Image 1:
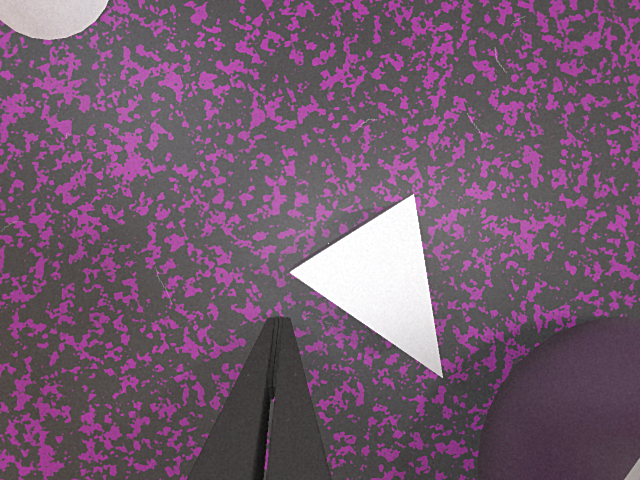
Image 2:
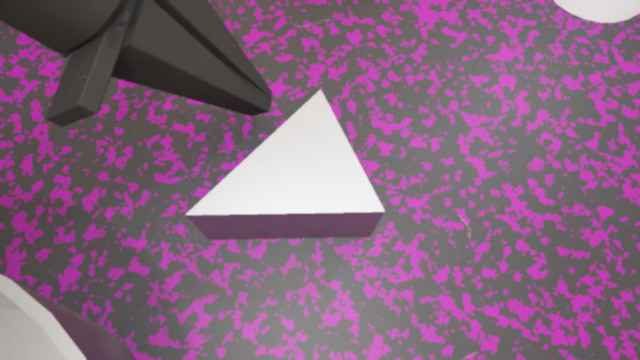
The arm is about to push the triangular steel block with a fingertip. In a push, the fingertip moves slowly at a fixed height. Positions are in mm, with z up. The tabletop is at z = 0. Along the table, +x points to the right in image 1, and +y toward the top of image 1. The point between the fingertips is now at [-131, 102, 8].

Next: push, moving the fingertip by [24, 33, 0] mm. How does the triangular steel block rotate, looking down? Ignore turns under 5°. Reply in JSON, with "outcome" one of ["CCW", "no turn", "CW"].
{"outcome": "CW"}

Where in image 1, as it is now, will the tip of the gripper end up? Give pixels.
[331, 252]

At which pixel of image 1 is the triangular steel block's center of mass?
[372, 275]

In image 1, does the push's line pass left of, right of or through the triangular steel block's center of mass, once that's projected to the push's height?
Left of it

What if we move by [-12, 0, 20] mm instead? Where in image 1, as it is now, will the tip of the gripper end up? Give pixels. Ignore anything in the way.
[243, 337]

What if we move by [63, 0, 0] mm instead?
[413, 323]
